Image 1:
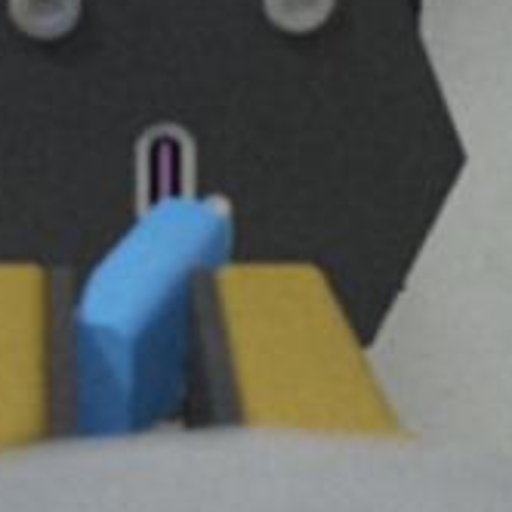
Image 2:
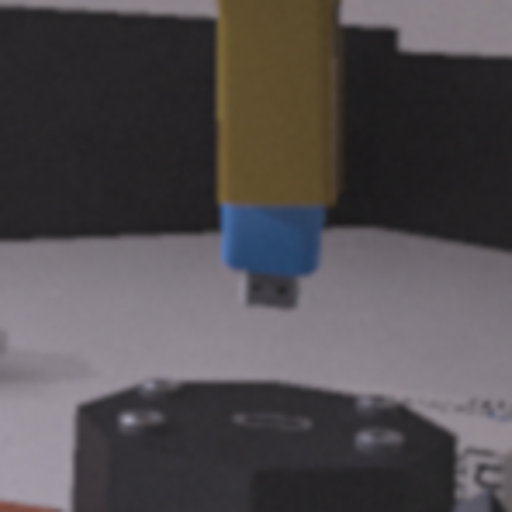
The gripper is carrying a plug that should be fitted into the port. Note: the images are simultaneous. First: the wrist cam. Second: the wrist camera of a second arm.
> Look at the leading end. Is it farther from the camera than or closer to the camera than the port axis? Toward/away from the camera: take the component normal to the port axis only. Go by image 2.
farther
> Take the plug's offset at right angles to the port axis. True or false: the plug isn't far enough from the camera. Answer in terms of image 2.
False
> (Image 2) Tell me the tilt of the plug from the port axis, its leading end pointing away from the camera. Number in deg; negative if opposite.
24.4
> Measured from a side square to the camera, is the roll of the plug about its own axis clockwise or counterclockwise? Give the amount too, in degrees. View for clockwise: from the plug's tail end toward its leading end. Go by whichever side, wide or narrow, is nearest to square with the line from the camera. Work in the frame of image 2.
Hard to tell from this view: probably between 19.0° clockwise and 9.0° counterclockwise. I'd look again from closer, or from another side.
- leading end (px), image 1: x=217, y=239
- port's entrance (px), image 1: x=165, y=180
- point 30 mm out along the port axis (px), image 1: x=187, y=334
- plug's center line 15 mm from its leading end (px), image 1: x=152, y=319
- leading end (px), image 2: x=269, y=303
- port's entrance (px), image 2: x=272, y=421
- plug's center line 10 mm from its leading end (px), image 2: x=271, y=244
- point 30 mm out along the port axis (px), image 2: x=282, y=210
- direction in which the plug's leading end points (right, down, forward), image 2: [0.00, 0.92, 0.40]
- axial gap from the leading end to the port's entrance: 16.1 mm
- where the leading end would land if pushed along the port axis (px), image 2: x=263, y=415
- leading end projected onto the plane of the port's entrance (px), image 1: x=203, y=164
